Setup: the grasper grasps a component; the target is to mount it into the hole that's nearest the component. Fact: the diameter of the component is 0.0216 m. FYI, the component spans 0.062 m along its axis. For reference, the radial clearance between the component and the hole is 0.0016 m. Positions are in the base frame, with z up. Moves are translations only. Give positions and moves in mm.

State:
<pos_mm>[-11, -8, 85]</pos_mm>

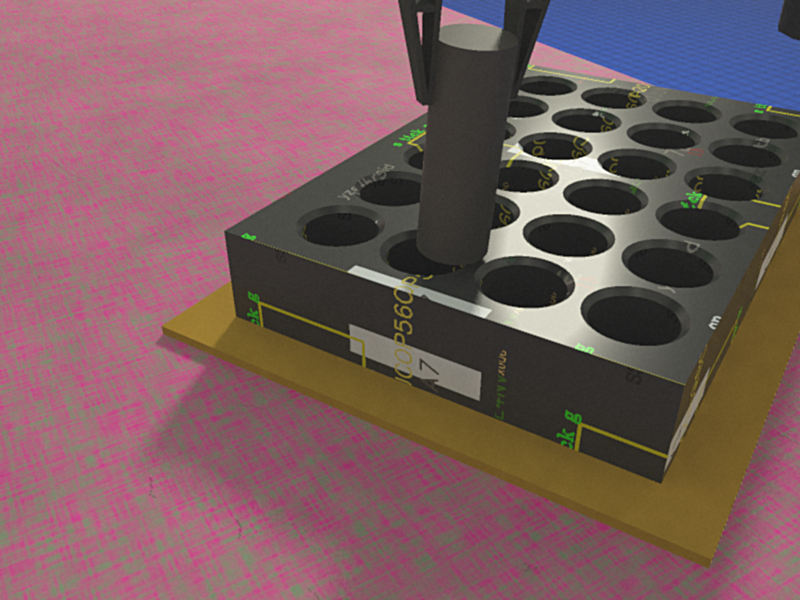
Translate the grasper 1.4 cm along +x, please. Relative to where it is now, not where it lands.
[14, 0, 0]
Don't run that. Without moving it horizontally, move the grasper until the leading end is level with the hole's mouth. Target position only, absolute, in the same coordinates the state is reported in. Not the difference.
[-11, -8, 82]
